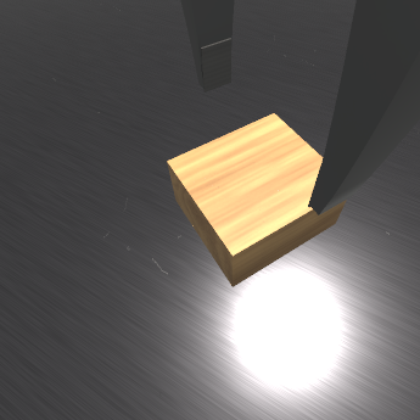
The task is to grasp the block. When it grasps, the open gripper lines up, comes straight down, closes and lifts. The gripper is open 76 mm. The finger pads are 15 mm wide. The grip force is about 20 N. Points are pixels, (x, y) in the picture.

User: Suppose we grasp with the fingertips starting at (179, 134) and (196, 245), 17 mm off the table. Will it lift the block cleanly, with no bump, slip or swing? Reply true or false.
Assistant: false
